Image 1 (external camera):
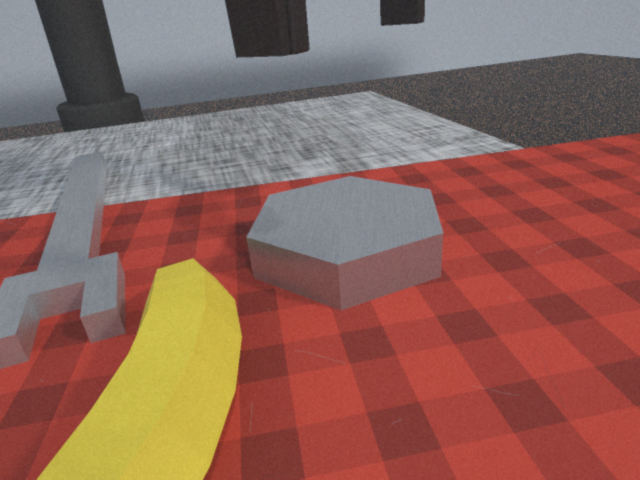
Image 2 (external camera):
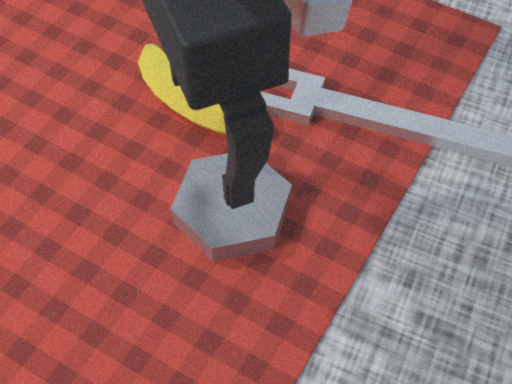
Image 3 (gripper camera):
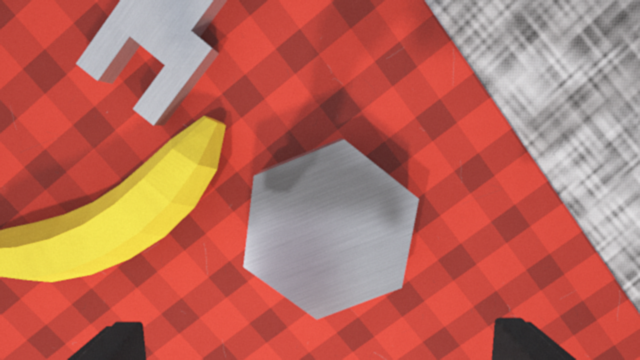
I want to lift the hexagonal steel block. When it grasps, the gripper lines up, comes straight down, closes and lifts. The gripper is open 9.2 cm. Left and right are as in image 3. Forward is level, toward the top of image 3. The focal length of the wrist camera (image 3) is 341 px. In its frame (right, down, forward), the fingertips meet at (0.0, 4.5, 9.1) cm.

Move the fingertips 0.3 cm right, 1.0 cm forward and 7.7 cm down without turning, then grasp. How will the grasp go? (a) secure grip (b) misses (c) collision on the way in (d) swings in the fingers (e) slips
a
